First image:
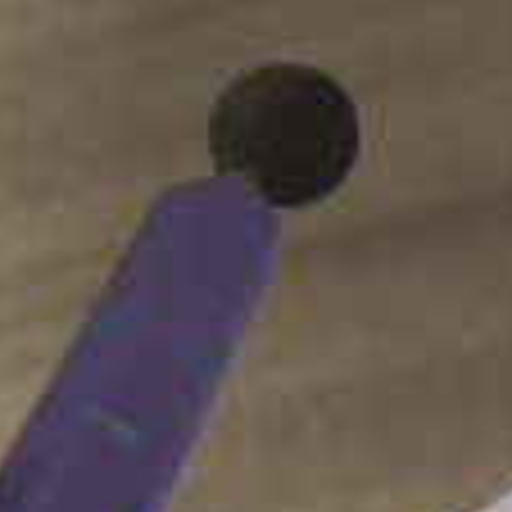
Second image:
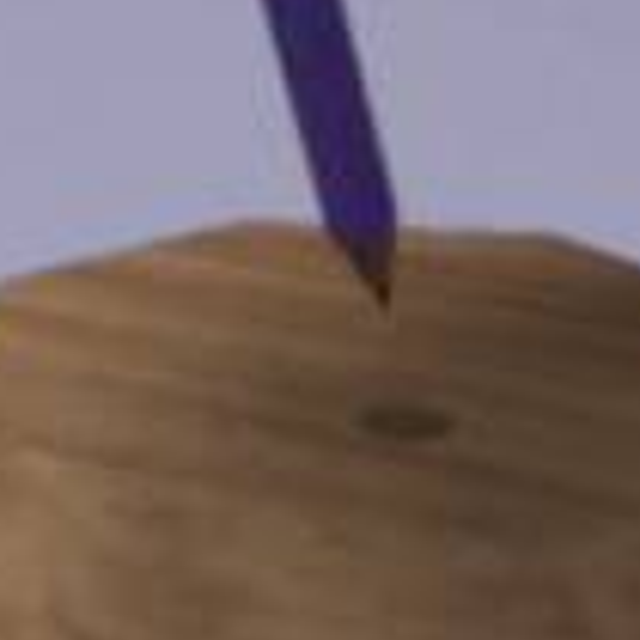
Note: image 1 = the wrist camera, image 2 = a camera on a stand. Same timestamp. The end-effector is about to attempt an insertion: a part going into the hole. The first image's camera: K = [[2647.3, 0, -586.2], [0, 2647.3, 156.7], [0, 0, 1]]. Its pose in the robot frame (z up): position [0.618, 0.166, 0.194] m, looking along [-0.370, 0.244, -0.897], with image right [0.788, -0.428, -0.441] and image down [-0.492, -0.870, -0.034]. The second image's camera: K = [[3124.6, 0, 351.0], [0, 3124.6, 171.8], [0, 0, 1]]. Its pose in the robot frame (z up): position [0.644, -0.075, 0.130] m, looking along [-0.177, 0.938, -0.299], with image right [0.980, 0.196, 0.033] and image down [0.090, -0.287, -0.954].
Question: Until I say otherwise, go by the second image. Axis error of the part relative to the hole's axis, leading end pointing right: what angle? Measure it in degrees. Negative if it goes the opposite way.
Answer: 14

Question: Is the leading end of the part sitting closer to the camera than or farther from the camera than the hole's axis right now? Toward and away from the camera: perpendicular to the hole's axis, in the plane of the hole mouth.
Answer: closer

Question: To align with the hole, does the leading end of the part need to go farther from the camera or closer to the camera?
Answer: farther

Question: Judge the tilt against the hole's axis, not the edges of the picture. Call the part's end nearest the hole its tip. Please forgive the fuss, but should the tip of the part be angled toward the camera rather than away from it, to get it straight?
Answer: Yes

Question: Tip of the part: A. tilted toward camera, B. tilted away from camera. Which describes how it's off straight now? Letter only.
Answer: B
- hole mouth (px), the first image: (281, 135)
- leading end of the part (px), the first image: (244, 174)
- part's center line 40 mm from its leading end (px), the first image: (90, 472)
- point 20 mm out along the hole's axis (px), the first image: (228, 120)
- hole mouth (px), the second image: (404, 421)
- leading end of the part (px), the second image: (385, 306)
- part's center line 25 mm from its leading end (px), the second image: (321, 71)
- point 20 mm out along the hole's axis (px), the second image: (412, 211)
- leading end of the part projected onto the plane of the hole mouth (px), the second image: (381, 428)
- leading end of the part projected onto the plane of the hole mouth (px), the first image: (274, 180)

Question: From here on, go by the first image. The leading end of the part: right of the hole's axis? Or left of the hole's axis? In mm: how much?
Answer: 0 mm
